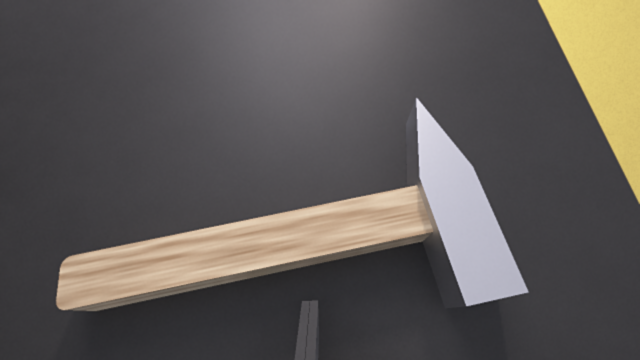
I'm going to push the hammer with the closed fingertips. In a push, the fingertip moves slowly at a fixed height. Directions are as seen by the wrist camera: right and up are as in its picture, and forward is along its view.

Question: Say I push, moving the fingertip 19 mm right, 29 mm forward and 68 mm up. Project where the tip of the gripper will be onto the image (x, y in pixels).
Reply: (345, 177)

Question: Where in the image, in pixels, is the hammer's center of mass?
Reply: (430, 216)

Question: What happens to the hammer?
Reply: It slides, and turns clockwise by about 40° (seen from above).
